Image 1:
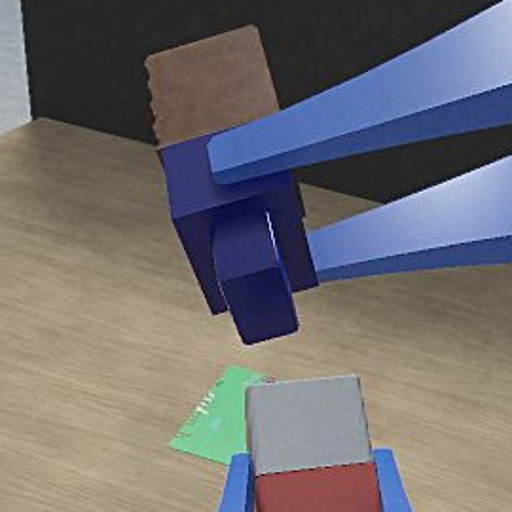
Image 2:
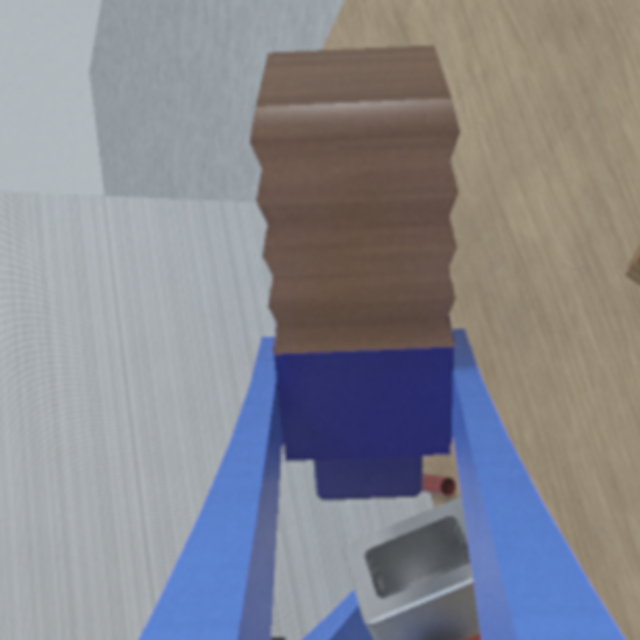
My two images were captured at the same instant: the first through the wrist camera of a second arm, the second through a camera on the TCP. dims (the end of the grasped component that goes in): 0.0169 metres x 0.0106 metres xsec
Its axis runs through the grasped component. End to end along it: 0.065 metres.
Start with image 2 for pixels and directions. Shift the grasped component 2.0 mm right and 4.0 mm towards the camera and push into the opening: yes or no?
No. Tilt the grasped component's rear end 16.1° left, pivoting on its leading end. Twist it 12.4° counterclockwise, as seen from its rear end. Then make that move, and slide it straight in.

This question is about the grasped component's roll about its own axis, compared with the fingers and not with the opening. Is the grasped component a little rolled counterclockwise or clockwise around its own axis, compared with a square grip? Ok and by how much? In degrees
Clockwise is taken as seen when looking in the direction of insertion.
0.0°
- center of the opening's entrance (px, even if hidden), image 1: (298, 408)
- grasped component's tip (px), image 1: (261, 308)
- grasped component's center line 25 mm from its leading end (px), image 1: (240, 211)
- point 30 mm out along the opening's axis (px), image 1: (274, 250)
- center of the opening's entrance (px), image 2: (417, 555)
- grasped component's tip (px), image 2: (369, 477)
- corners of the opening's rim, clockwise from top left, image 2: (362, 551), (454, 513), (475, 560), (378, 601)
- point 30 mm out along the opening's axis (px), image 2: (365, 436)
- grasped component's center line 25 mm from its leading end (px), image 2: (363, 348)
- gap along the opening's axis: 17.8 mm
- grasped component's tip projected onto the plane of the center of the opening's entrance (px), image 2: (399, 543)
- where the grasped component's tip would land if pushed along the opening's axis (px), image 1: (274, 406)

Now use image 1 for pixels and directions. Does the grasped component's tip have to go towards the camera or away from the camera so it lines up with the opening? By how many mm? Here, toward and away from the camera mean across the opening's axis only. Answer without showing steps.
2.6 mm away

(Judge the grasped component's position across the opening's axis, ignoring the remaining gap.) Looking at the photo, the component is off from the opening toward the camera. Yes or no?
Yes
